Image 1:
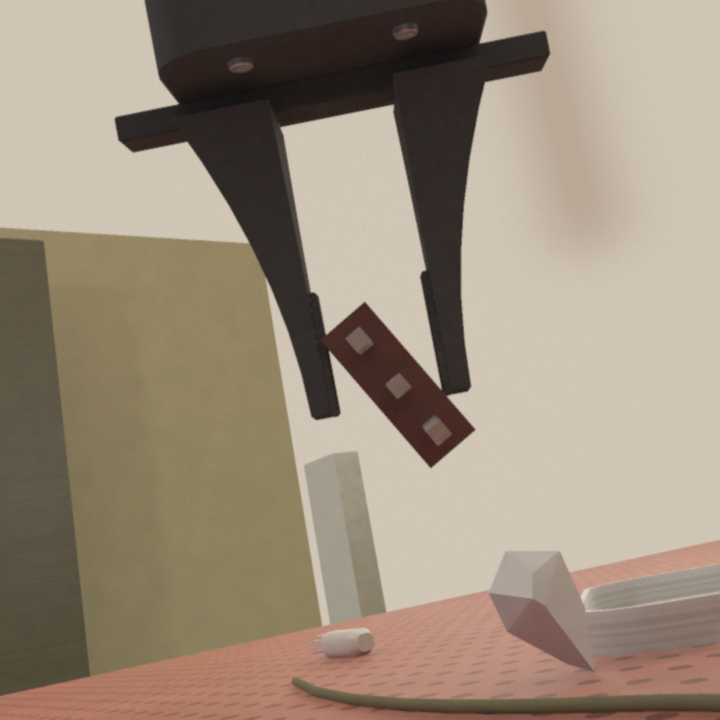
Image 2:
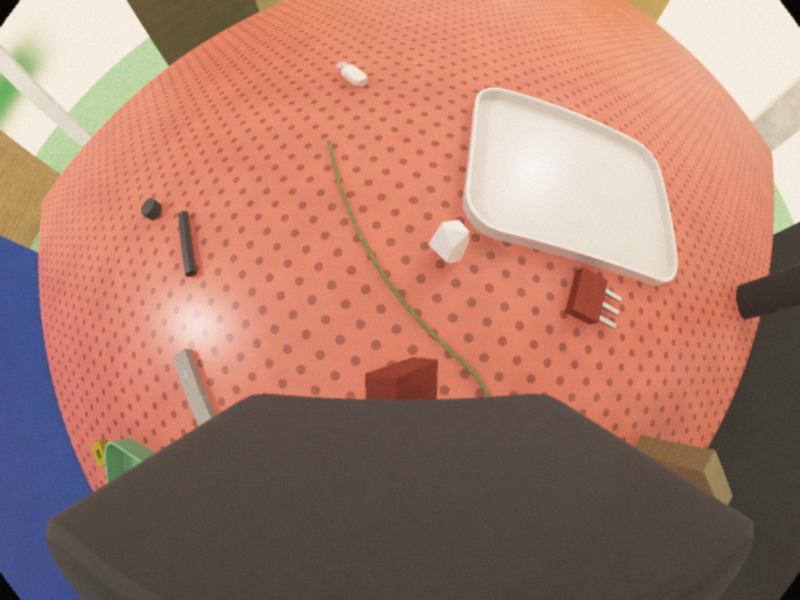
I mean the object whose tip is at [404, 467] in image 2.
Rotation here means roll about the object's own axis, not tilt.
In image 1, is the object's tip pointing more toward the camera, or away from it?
toward

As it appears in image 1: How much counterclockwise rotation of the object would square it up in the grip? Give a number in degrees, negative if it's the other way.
-30

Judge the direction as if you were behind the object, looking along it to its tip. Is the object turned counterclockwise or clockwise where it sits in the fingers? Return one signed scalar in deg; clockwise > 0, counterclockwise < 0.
+30
